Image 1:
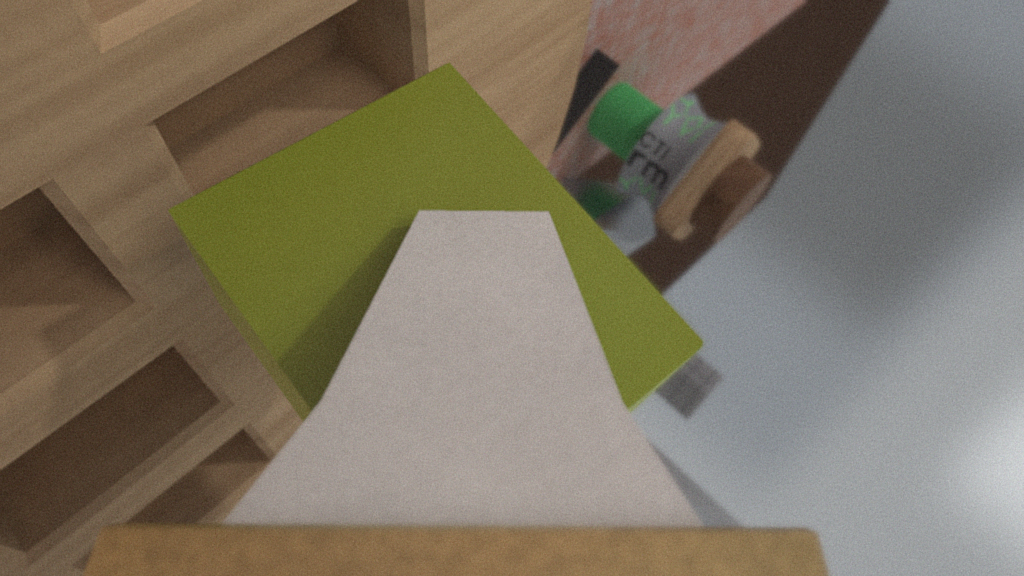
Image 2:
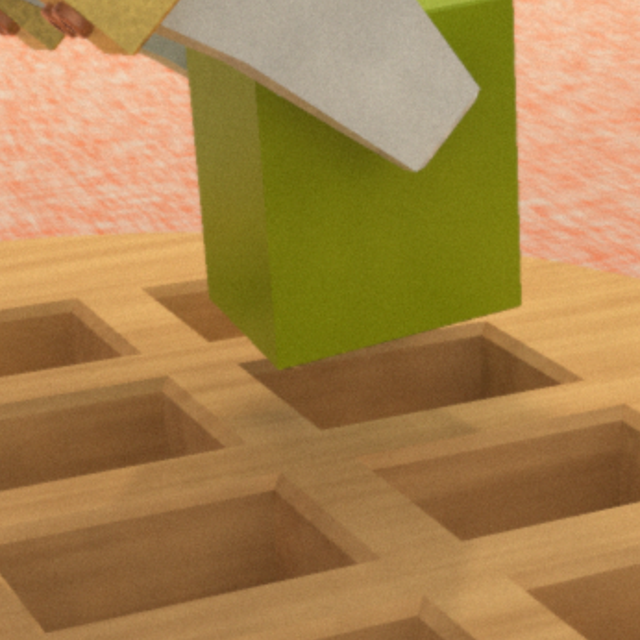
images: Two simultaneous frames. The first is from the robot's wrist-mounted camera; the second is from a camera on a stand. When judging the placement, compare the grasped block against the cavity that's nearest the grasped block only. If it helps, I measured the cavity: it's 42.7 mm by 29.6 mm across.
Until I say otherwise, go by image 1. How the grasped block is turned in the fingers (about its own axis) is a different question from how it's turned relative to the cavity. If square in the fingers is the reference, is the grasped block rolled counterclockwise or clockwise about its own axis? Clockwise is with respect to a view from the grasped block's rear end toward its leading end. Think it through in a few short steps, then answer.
Across its leading end, its midline runs from (198, 260) to (440, 125)
Square in the fingers, that would run from (196, 254) to (439, 131)
So it's rolled about 5° counterclockwise
Answer: Counterclockwise
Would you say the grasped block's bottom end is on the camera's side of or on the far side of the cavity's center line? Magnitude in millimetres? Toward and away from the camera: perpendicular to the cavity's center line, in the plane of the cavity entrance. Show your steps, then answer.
Image 1: leading end at (327, 187), cavity at (316, 120)
Image 2: leading end at (363, 303), cavity at (409, 371)
Let g be the gap along the axis, d the offset away from image 1's camera, and s the offset downward in image 1
s ≈ 6.3 mm
In image 1 it looks 7.4 mm out along the axis: 0.8 g + 0.6 d - 0.02 s = 7.4
In image 2 it looks 10.8 mm out along the axis: 0.94 g - 0.23 d - 0.25 s = 10.8
Solving: g = 12.2 mm, d = -3.8 mm
Answer: 3.8 mm to the camera's side
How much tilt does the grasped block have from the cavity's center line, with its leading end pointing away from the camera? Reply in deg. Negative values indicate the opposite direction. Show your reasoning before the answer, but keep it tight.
Leading end at (327, 187)
10 mm back along its center line: (367, 237)
If it were straight, that would be at (372, 230)
The difference has a component of 2.2 px away from the camera
At about 3.46 px/mm, that's 2.2 / 3.46 = 0.6 mm
Its rear end leans asin(0.6 / 10) = 3° that way, so its leading end points towards the camera
Answer: -3
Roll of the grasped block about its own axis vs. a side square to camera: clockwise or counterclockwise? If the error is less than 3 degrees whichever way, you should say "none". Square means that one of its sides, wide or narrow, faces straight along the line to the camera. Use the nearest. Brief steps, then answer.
Across its leading end, its midline runs from (198, 260) to (440, 125)
Square to the camera, that would run from (212, 274) to (437, 104)
So it's rolled about 16° clockwise
Answer: Clockwise
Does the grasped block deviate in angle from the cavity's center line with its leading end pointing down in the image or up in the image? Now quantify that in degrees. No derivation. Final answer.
7 degrees up
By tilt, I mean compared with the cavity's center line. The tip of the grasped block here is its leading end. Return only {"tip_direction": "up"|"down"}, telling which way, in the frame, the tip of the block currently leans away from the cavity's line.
{"tip_direction": "up"}
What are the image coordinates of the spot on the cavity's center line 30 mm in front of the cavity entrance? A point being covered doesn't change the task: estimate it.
(448, 239)
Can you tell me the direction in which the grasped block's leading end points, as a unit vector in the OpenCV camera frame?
[-0.63, -0.74, 0.24]
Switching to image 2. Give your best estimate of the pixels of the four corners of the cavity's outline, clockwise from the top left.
(250, 365), (481, 325), (570, 378), (326, 424)
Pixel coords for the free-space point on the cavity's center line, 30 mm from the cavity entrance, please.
(407, 192)
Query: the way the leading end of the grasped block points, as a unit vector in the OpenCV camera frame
[0.04, 0.90, 0.43]
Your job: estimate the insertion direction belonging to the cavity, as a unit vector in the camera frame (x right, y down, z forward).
[0.00, 0.95, 0.30]
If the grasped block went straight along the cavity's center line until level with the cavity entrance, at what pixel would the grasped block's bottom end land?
(364, 376)
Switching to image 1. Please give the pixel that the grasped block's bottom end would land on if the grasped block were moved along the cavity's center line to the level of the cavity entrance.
(276, 139)
